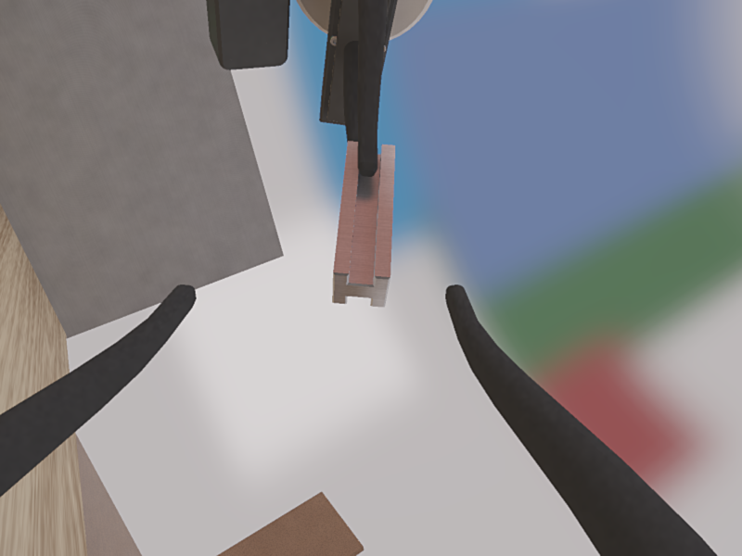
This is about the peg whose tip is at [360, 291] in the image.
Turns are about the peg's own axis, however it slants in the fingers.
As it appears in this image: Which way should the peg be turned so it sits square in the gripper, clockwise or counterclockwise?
clockwise
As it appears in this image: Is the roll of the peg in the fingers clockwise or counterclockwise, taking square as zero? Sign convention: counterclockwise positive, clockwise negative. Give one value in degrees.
5
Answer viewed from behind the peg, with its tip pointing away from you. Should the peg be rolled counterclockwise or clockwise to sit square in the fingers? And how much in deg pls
5° counterclockwise
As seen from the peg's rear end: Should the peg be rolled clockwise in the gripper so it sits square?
no
